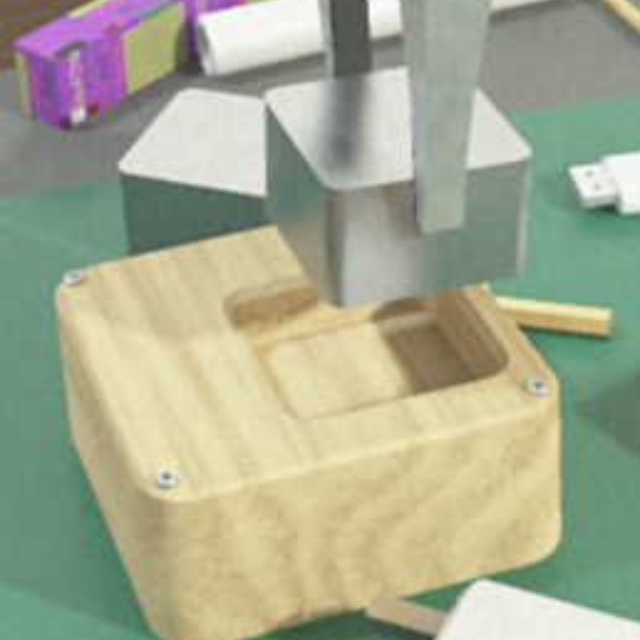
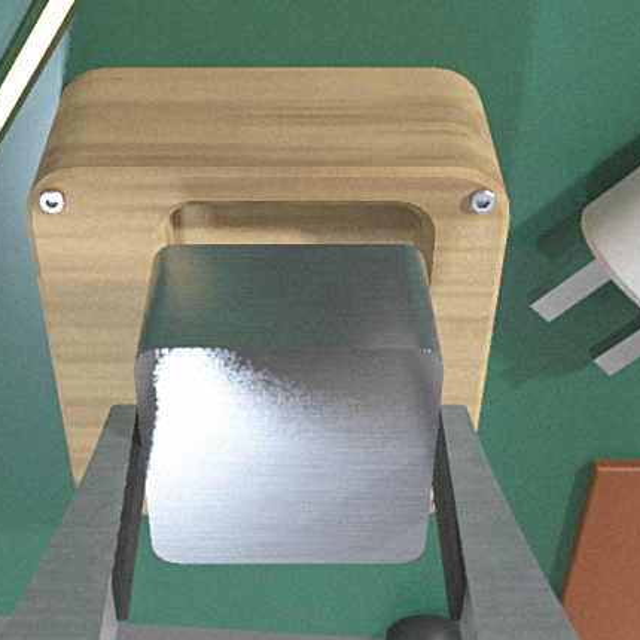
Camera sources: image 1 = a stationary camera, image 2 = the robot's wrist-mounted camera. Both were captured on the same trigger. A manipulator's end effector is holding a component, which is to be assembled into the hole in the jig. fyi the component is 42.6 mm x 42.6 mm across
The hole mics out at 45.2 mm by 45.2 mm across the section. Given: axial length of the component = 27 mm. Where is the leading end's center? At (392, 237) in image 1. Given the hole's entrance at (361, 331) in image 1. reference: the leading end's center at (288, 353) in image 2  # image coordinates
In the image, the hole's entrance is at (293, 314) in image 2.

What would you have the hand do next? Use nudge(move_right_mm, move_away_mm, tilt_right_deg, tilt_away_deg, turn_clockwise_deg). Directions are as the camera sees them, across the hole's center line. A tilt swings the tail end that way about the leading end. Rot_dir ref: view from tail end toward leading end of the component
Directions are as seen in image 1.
nudge(-7.2, -3.5, -3, -1, 0)
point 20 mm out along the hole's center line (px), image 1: (357, 249)
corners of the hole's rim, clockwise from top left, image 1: (224, 297), (423, 251), (507, 367), (293, 419)
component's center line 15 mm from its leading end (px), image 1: (393, 173)
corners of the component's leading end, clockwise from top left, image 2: (150, 243), (427, 243), (408, 449), (168, 449)
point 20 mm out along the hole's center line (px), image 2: (294, 387)
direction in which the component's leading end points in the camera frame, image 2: [0.00, -0.61, 0.79]
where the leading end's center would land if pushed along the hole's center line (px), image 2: (288, 280)
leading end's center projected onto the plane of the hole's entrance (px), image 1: (396, 320)

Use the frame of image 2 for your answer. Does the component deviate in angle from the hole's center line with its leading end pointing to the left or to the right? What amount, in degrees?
0 degrees
